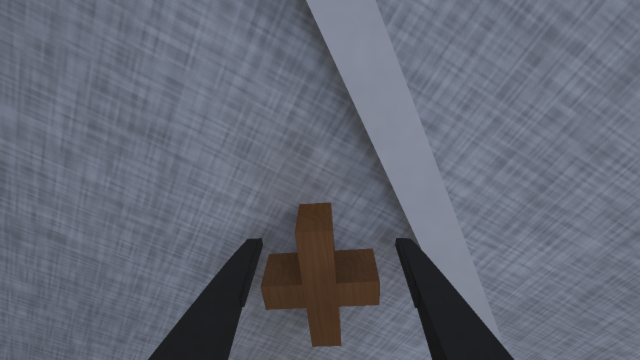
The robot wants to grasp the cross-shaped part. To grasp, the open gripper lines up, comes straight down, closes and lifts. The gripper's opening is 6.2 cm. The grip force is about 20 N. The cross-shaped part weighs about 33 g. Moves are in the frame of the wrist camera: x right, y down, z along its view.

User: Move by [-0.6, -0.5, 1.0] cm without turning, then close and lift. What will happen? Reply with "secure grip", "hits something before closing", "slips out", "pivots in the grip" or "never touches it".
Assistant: secure grip
